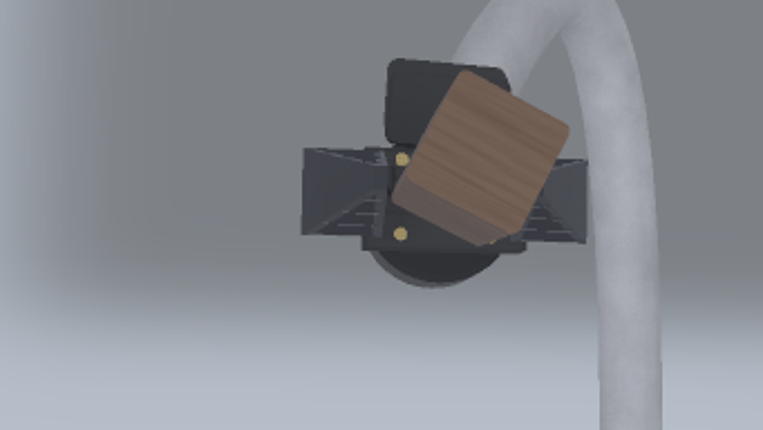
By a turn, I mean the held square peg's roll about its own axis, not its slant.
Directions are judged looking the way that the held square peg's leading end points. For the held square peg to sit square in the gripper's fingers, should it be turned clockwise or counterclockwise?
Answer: Clockwise

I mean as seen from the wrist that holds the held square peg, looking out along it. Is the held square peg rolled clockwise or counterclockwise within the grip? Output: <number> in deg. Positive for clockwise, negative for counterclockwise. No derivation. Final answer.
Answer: -26

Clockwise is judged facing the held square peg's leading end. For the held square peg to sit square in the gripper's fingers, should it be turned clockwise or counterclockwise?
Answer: Counterclockwise

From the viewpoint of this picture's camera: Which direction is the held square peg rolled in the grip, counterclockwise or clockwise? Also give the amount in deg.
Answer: 26° clockwise
